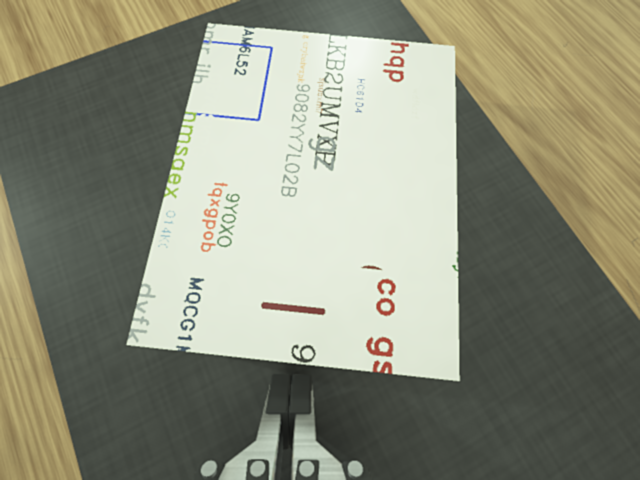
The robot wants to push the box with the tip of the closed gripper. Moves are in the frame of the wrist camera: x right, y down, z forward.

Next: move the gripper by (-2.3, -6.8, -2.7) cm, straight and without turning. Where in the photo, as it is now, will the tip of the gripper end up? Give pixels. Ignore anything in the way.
(220, 234)

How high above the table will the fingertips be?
5.4 cm

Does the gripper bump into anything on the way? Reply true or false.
true

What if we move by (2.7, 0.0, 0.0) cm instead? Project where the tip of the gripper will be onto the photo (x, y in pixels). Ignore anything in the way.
(354, 392)

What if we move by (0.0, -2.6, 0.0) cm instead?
(292, 332)
